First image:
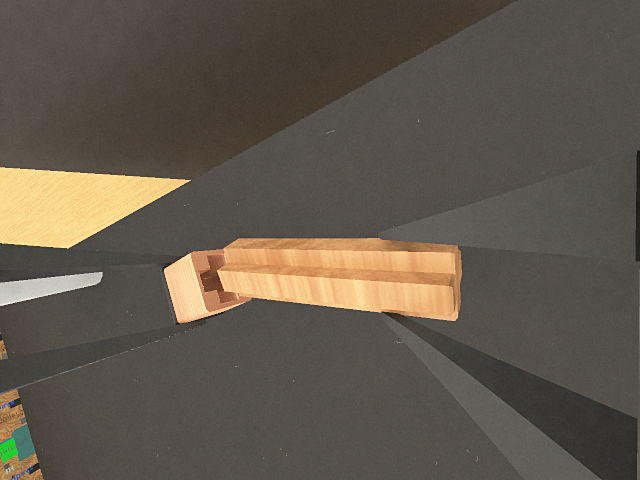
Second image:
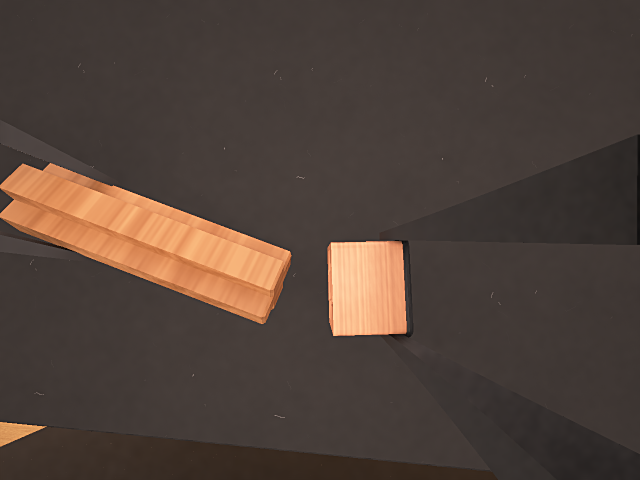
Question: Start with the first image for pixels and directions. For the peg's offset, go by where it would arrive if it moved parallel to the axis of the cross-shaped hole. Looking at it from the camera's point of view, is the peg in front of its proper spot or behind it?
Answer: front
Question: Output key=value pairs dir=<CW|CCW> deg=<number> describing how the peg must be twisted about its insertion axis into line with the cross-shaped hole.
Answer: dir=CW deg=22
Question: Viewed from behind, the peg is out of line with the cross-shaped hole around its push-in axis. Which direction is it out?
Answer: Counterclockwise
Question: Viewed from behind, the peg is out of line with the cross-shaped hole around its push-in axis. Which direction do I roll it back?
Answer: Clockwise
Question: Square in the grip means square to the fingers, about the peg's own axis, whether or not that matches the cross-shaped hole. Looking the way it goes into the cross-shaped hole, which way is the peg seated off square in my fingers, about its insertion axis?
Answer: Counterclockwise
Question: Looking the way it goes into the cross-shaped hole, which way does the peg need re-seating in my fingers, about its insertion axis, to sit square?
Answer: Clockwise
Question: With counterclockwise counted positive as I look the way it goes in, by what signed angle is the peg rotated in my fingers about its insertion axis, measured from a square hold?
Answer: 22°
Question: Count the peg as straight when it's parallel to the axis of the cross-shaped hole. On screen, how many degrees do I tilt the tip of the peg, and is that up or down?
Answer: 22°, down
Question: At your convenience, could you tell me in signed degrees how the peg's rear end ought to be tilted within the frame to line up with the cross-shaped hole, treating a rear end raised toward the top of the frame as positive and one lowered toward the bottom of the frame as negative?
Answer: +22°
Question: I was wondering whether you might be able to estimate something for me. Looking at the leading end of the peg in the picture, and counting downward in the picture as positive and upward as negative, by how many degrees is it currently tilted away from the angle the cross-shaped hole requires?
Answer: -22°
